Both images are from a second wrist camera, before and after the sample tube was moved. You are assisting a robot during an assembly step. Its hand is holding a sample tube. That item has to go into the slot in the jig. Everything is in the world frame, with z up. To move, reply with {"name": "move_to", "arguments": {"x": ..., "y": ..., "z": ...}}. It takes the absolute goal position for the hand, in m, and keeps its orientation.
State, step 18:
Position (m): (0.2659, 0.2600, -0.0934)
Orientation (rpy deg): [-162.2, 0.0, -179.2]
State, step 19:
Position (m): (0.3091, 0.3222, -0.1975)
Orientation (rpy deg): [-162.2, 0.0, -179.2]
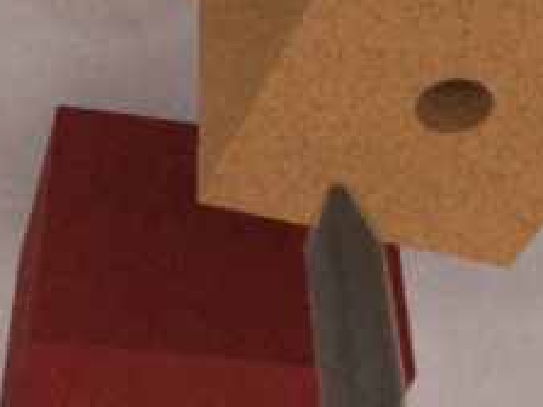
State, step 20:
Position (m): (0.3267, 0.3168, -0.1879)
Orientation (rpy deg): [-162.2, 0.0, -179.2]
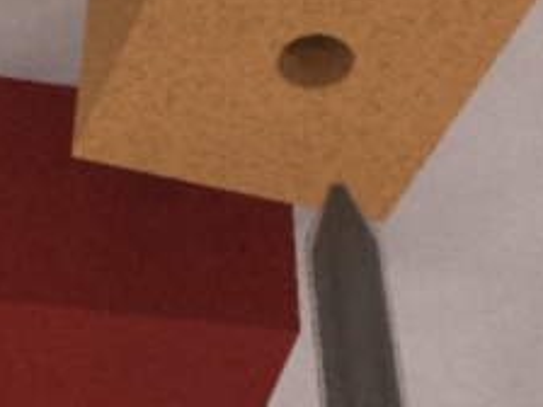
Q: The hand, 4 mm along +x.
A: {"name": "move_to", "arguments": {"x": 0.3307, "y": 0.3168, "z": -0.1879}}

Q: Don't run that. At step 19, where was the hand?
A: (0.3091, 0.3222, -0.1975)

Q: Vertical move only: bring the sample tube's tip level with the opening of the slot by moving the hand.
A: {"name": "move_to", "arguments": {"x": 0.3267, "y": 0.3168, "z": -0.2064}}
